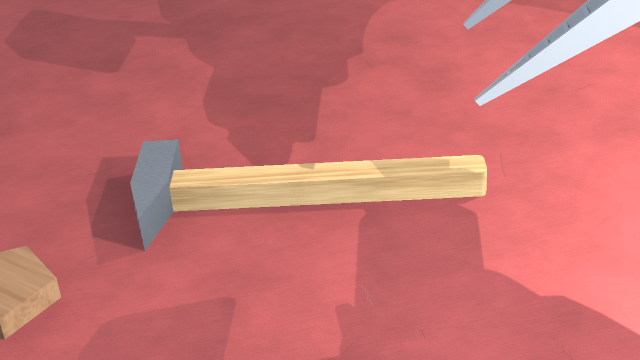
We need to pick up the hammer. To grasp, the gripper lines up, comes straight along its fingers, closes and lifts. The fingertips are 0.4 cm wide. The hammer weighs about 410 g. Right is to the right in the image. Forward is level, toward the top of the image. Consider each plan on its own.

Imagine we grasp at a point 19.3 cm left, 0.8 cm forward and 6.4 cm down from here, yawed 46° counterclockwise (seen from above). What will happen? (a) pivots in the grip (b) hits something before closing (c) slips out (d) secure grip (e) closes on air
e

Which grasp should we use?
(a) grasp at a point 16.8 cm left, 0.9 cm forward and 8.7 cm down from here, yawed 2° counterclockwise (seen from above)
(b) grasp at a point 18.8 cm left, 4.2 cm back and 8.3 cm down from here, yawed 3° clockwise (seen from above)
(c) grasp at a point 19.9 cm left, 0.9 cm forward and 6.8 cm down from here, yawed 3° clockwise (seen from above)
(a)

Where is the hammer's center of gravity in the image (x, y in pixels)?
[176, 184]

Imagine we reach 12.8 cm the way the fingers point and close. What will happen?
It swings in the fingers, since they grip too far from its center of mass.
